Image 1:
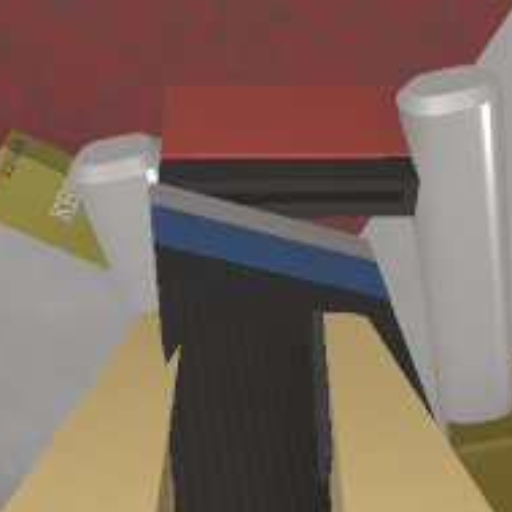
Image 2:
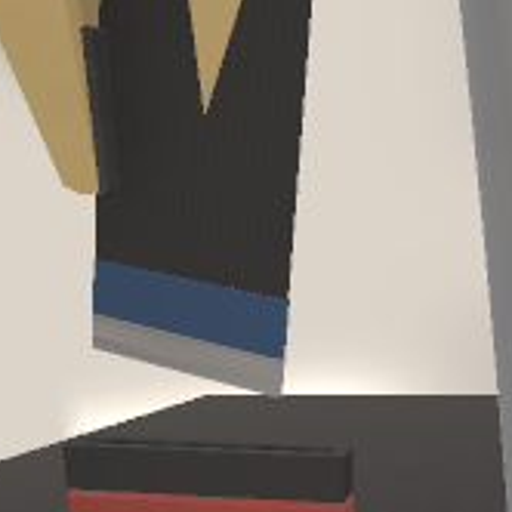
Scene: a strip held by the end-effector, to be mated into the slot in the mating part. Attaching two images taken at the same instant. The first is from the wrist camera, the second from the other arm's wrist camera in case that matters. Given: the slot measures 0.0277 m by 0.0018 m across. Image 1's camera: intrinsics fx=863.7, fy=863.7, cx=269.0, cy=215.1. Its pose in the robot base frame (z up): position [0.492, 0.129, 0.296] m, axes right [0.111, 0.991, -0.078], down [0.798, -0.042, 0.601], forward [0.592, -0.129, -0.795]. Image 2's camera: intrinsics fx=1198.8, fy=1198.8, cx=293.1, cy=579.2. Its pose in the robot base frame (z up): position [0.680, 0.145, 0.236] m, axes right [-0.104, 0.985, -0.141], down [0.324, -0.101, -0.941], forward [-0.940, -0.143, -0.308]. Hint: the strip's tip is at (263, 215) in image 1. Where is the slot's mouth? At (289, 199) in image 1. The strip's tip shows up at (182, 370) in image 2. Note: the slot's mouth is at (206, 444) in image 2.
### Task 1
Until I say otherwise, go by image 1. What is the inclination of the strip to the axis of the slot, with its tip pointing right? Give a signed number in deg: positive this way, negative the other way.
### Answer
-6
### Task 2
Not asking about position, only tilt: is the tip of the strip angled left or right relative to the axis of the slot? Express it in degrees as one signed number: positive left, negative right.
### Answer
6
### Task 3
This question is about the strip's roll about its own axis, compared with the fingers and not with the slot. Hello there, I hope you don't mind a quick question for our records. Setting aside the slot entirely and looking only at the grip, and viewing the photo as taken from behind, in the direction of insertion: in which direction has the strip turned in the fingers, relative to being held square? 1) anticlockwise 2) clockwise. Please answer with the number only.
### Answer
2
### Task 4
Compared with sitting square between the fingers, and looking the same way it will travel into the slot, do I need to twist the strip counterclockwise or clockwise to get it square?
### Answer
counterclockwise
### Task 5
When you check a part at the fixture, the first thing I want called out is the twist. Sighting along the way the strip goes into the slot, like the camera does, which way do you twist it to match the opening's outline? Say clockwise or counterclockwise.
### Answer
counterclockwise
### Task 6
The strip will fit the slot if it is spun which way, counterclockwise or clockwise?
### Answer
counterclockwise
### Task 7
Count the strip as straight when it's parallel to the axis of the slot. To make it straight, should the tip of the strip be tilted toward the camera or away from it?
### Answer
The tip should be tilted 2° away from the camera.
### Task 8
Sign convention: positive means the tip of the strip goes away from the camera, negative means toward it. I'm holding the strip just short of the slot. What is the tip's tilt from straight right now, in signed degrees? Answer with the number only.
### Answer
-2
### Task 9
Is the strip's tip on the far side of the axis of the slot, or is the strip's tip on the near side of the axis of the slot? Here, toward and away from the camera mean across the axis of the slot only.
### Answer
near side
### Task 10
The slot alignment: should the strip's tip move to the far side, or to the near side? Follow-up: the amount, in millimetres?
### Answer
3.7 mm to the far side
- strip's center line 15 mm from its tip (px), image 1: (286, 308)
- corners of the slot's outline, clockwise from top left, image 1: (174, 194), (402, 192), (400, 204), (175, 206)
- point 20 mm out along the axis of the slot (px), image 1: (302, 315)
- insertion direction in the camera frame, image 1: [-0.05, -0.61, 0.79]
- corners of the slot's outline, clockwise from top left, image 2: (84, 441), (91, 437), (332, 447), (329, 451)
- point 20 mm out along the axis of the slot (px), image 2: (198, 255)
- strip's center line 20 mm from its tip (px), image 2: (191, 180)
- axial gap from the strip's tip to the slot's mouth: 7.3 mm
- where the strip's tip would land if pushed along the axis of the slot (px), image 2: (185, 436)
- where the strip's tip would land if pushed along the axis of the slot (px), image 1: (260, 177)
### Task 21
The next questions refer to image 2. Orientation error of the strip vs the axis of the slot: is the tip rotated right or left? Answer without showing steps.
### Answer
left
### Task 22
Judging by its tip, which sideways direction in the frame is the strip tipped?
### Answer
Left
